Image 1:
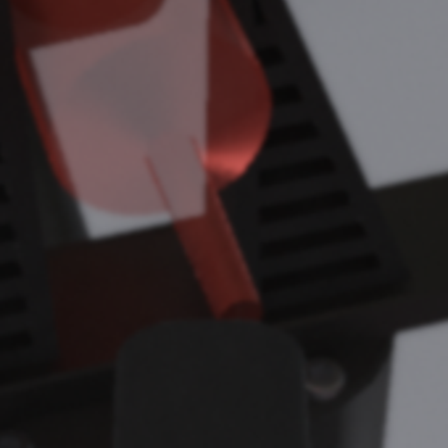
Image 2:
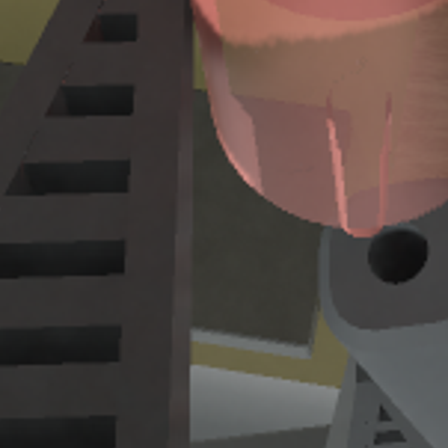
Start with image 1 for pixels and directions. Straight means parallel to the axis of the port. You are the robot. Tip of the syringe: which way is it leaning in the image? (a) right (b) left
a
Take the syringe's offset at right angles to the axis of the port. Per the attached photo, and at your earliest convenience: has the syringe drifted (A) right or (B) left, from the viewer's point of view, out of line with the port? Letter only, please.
A
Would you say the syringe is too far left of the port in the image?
No
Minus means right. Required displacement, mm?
1.9 mm
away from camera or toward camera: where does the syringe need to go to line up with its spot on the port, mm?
away from camera, 2.2 mm
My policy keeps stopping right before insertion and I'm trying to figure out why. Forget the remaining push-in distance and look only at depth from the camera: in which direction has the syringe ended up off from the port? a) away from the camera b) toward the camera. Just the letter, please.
b
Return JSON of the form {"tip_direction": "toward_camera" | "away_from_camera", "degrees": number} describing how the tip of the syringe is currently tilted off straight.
{"tip_direction": "toward_camera", "degrees": 2.1}
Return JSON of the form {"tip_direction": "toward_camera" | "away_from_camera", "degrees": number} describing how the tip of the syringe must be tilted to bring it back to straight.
{"tip_direction": "away_from_camera", "degrees": 2.1}
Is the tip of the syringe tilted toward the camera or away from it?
toward
